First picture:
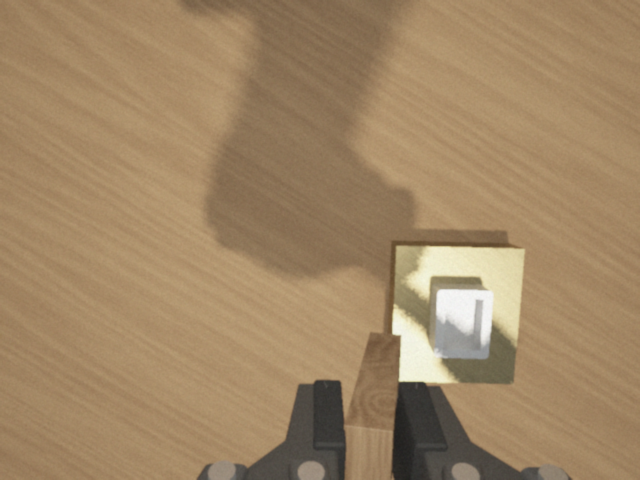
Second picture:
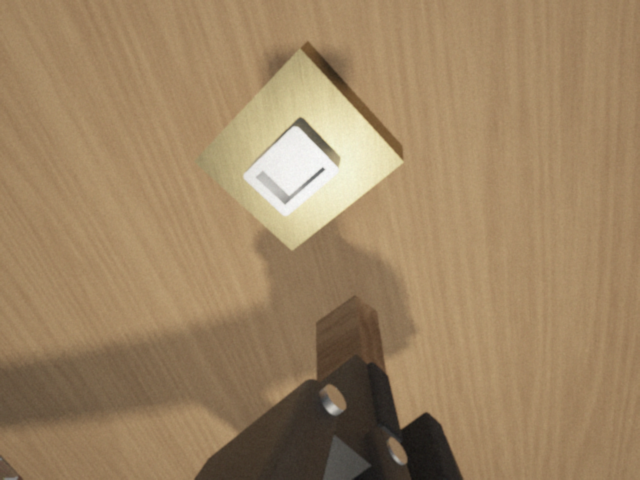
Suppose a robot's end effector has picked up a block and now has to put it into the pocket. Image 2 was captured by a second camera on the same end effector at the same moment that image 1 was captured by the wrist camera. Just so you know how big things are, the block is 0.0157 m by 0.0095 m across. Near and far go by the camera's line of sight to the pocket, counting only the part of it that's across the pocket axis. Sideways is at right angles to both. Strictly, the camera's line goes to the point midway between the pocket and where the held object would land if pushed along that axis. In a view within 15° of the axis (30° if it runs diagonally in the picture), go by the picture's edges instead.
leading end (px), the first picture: [384, 357]
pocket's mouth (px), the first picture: [463, 324]
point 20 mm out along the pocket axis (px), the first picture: [479, 342]
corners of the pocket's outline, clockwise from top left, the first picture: [446, 298], [483, 299], [480, 350], [443, 349]
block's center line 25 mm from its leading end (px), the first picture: [378, 397]
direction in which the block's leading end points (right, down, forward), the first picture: [0.20, -0.16, 0.97]
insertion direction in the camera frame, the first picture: [0.03, -0.14, 0.99]
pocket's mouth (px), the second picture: [290, 173]
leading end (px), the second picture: [346, 316]
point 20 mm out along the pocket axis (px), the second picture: [278, 199]
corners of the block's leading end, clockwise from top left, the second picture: [315, 321], [355, 294], [376, 310], [337, 336]
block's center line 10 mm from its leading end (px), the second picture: [348, 343]
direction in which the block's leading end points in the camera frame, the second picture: [-0.02, -0.61, 0.79]
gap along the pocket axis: 41 mm
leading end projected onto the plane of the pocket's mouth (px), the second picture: [354, 243]
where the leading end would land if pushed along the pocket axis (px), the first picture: [373, 317]
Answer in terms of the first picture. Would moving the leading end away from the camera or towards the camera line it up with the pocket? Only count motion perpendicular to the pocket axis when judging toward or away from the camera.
away
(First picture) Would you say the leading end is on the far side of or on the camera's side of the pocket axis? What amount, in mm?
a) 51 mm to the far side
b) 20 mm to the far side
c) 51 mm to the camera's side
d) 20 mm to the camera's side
d
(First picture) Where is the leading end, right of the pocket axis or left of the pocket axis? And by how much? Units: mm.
29 mm left
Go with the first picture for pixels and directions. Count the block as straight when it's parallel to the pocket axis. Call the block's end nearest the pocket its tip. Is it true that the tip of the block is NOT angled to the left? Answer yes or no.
yes
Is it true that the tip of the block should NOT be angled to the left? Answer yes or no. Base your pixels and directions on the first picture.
no
